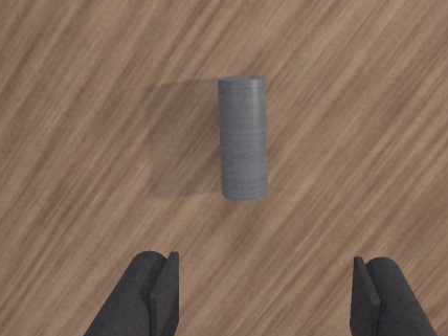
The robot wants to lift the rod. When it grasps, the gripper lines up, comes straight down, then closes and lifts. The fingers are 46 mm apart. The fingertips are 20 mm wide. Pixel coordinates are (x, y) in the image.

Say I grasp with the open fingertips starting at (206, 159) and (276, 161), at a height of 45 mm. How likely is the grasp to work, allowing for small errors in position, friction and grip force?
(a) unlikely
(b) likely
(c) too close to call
a
